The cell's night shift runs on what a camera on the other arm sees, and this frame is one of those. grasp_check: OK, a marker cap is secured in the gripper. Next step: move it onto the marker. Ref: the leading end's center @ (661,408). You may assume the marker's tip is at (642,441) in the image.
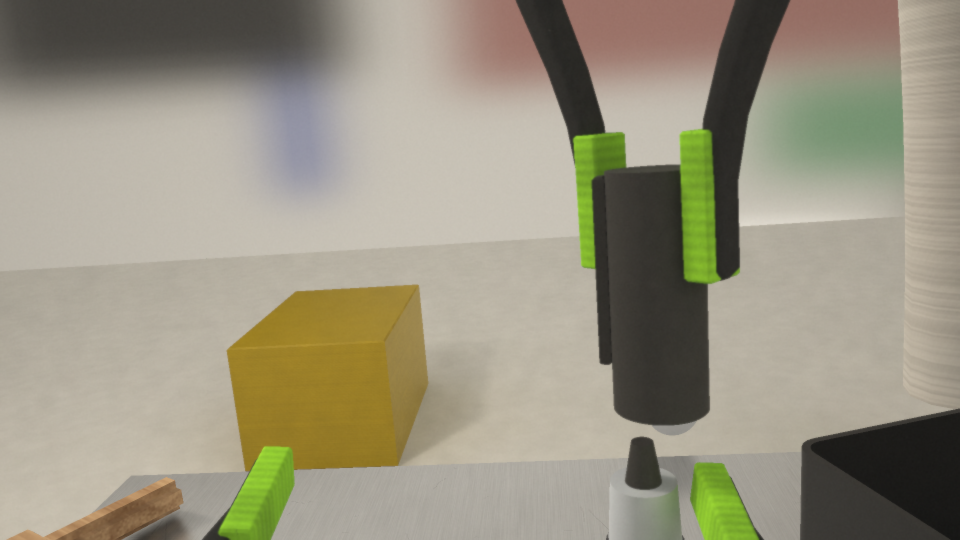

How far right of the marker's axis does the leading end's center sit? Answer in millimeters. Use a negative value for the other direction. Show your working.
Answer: Leading end at (661,408), marker at (642,441)
Gap along the axis ≈ 7.4 mm
Pushed straight on, it lands at (662,441)
Its miss has a component of 20.0 px right
Scale that way ≈ 4.83 px/mm
Offset = 20.0 / 4.83 = 4.1 mm
=> 4.1
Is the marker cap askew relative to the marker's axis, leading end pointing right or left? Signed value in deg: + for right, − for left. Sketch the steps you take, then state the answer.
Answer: Leading end at (661,408)
30 mm back along its center line: (657,267)
If it were straight, that would be at (657,268)
The difference has a component of 0.5 px left
At about 5.09 px/mm, that's 0.5 / 5.09 = 0.1 mm
Its rear end leans asin(0.1 / 30) = 0° that way
=> 0
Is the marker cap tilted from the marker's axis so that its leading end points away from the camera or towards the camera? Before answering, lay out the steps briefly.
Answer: Leading end at (661,408)
30 mm back along its center line: (657,267)
If it were straight, that would be at (657,268)
The difference has a component of 1.4 px away from the camera
At about 1.15 px/mm, that's 1.4 / 1.15 = 1.2 mm
Its rear end leans asin(1.2 / 30) = 2° that way, so its leading end points towards the camera
=> Towards
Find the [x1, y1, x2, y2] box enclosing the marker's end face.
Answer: [630, 436, 653, 446]
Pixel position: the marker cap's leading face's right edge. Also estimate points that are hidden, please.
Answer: (709,408)
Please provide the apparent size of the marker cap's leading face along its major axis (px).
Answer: 96 px
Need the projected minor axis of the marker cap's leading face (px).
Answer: 34 px
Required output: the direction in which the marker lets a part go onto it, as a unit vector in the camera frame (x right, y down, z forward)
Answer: [0.08, 0.97, 0.22]
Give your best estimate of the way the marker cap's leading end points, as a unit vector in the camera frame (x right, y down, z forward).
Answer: [0.07, 0.98, 0.18]
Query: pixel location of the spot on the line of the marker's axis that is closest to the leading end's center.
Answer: (641,408)
